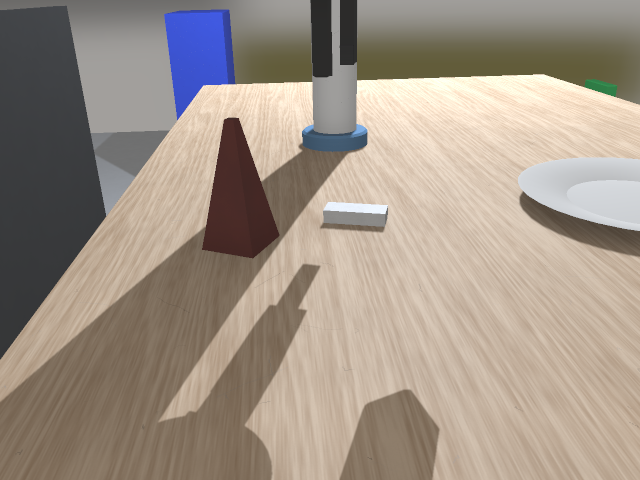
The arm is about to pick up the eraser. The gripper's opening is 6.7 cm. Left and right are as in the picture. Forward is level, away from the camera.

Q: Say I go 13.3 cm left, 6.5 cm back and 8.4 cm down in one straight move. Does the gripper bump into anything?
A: Yes
